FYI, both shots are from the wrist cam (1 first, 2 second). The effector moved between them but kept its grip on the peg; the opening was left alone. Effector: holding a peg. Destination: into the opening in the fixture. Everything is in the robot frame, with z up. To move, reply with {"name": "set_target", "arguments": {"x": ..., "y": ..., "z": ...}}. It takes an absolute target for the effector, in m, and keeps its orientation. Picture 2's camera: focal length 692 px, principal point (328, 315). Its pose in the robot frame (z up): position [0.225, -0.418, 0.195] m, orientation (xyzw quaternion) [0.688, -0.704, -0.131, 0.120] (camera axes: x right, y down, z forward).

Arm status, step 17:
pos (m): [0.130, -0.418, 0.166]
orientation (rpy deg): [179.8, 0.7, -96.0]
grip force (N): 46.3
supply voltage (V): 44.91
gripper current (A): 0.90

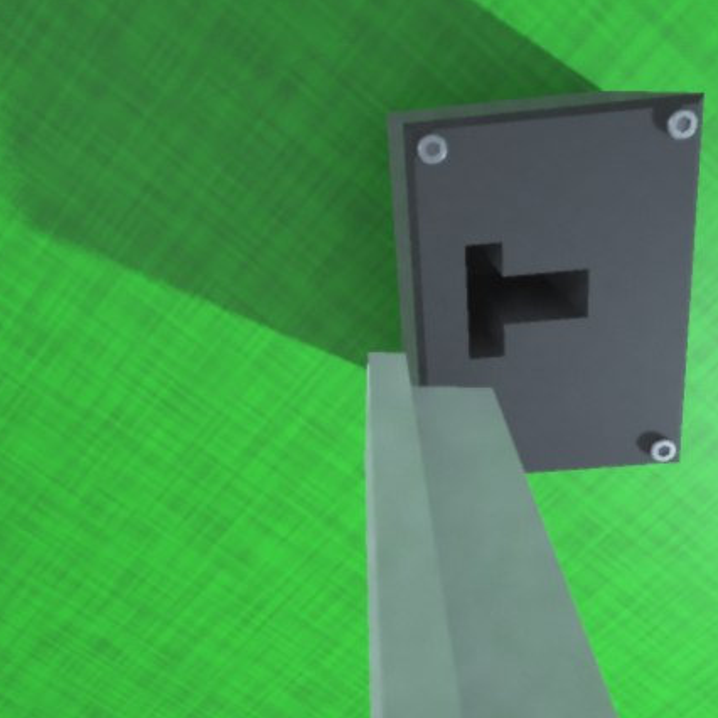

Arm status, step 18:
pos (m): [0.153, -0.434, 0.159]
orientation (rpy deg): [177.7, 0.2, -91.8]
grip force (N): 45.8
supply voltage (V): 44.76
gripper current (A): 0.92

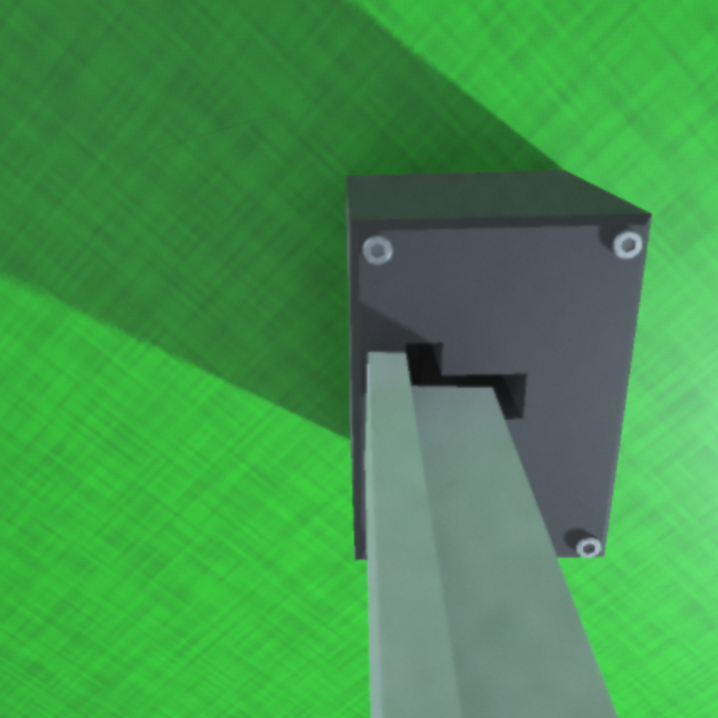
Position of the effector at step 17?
[0.130, -0.418, 0.166]

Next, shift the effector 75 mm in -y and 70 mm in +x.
{"name": "set_target", "arguments": {"x": 0.223, "y": -0.509, "z": 0.159}}

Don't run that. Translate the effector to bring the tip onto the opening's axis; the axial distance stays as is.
{"name": "set_target", "arguments": {"x": 0.153, "y": -0.443, "z": 0.159}}
